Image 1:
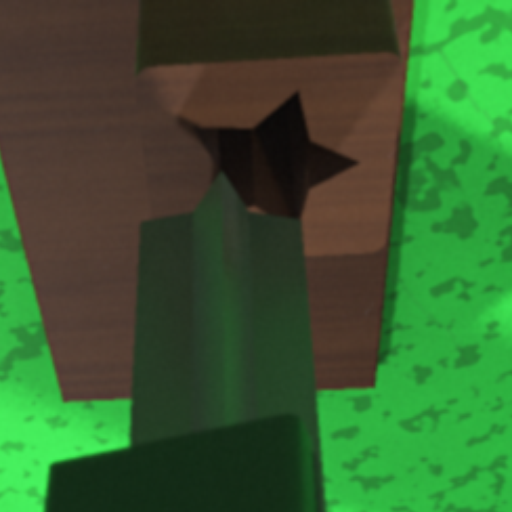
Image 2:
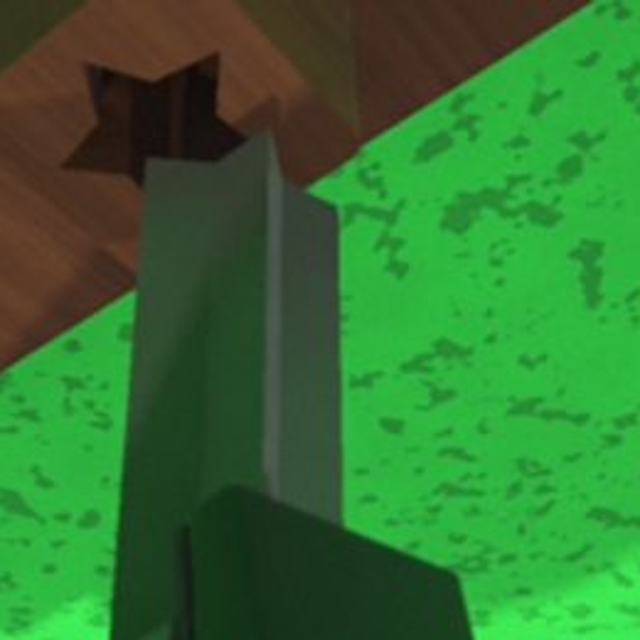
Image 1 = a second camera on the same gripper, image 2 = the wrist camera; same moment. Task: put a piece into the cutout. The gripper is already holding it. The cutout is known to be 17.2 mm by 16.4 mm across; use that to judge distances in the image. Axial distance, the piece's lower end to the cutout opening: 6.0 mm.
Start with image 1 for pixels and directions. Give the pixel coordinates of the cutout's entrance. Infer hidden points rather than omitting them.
(269, 167)
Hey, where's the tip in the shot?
(220, 239)
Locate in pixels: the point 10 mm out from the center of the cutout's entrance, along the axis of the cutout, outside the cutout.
(273, 236)
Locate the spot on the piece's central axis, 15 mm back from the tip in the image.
(222, 346)
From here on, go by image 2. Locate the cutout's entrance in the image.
(158, 134)
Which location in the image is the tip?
(233, 202)
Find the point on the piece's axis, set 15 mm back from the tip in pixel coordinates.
(228, 352)
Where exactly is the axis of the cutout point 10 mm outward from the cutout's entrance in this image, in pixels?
(156, 223)
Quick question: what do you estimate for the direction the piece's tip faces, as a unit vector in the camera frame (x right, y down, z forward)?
[0.06, -0.88, 0.47]
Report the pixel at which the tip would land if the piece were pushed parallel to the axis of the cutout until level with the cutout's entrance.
(232, 149)
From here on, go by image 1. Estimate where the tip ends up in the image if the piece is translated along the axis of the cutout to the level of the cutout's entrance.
(219, 199)
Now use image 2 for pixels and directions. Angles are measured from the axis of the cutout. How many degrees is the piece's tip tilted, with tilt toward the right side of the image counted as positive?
2.1°
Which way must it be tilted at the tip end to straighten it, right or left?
left
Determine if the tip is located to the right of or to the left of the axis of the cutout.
Right
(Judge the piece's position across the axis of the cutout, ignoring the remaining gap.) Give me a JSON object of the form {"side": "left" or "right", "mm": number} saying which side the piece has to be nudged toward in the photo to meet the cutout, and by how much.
{"side": "left", "mm": 5.9}
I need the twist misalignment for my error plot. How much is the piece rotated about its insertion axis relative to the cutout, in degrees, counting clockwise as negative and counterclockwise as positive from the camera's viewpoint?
14.9°
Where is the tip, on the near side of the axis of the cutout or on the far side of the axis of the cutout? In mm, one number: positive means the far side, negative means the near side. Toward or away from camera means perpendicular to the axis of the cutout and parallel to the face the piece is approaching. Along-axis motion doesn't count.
+1.6
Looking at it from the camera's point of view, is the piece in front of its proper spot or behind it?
behind
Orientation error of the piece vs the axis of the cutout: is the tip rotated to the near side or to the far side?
Near side
